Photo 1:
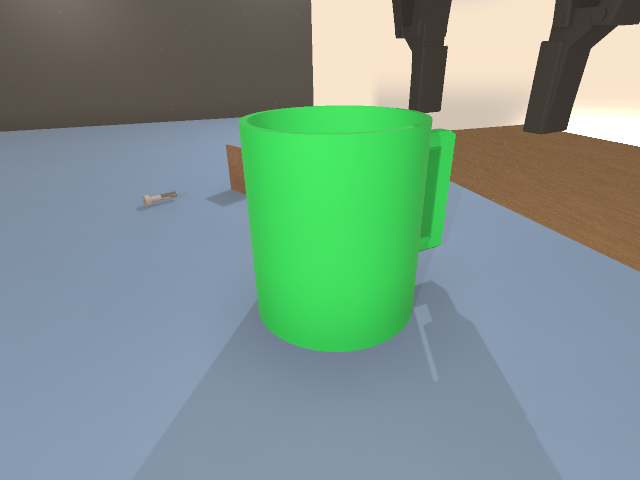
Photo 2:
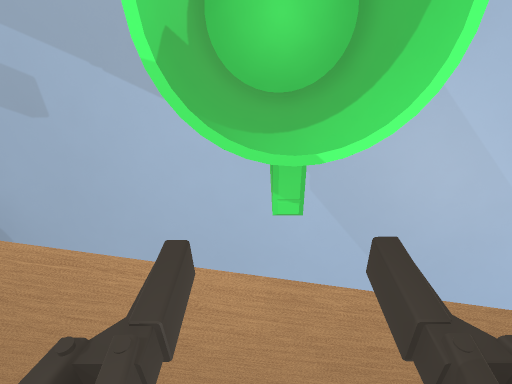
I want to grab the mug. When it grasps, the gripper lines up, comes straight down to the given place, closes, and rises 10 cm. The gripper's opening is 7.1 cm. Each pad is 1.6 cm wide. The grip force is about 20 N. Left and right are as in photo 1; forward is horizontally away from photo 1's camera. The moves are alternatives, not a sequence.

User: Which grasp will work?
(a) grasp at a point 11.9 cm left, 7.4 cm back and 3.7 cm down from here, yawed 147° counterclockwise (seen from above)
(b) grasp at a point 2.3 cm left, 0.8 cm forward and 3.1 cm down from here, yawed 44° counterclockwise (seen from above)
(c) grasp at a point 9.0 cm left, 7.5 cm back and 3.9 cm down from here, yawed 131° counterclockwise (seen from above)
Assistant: (c)

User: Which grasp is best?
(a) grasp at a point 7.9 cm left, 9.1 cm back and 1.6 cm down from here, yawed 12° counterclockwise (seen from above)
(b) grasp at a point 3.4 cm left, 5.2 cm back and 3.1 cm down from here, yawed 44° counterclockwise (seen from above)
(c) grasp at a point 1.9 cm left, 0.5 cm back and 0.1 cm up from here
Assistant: (b)

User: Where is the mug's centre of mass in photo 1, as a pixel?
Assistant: (344, 228)

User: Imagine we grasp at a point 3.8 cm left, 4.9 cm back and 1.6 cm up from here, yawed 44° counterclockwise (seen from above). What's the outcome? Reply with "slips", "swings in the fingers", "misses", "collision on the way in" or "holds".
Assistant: misses

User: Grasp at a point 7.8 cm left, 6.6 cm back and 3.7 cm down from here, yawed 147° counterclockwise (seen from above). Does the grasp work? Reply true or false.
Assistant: true

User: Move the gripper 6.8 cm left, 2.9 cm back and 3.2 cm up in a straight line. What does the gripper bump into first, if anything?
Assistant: Nothing

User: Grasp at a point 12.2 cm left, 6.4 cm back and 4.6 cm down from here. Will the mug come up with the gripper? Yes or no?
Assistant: No

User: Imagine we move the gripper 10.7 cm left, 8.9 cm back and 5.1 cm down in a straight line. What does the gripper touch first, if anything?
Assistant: The mug
